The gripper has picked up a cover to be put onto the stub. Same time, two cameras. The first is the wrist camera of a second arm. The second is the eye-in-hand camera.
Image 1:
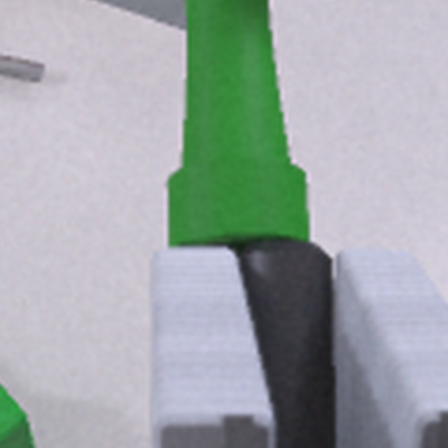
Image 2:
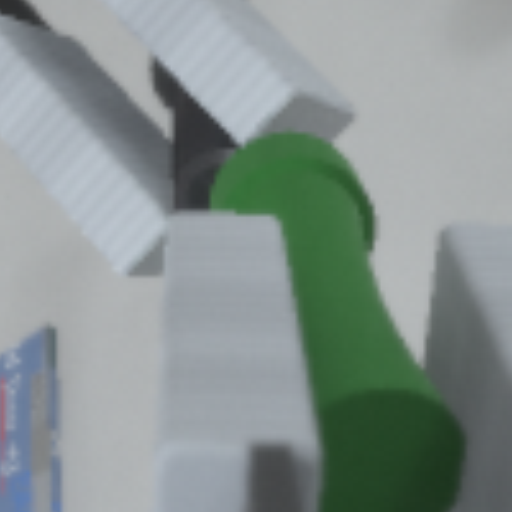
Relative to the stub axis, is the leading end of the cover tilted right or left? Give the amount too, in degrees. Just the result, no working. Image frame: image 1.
Right, 1 degree

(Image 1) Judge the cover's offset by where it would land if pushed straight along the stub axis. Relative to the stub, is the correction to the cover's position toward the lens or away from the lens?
Toward the lens

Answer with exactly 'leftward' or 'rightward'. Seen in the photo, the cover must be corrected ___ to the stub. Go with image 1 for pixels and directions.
rightward

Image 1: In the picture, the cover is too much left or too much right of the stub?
Too much left

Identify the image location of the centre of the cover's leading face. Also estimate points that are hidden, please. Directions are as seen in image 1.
(240, 252)

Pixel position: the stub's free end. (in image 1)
(282, 247)

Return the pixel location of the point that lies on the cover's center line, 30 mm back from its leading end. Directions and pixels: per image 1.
(228, 21)

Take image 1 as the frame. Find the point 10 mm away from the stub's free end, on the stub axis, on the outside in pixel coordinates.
(280, 162)

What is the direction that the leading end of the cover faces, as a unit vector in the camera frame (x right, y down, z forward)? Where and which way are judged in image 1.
[0.02, 0.98, -0.18]

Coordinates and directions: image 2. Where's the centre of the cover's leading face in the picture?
(285, 204)

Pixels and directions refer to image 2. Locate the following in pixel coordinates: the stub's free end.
(223, 200)

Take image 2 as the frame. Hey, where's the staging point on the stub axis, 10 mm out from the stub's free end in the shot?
(227, 234)

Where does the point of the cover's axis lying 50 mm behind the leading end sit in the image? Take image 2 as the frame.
(365, 435)

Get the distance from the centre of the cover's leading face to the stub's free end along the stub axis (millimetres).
0.4 mm

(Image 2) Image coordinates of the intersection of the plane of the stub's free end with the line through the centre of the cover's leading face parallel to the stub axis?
(285, 202)

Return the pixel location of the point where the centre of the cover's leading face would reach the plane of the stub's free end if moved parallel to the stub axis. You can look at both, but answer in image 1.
(240, 256)

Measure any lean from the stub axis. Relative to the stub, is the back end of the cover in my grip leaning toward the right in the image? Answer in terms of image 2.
Yes

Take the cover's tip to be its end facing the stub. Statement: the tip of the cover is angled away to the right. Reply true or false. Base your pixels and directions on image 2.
false
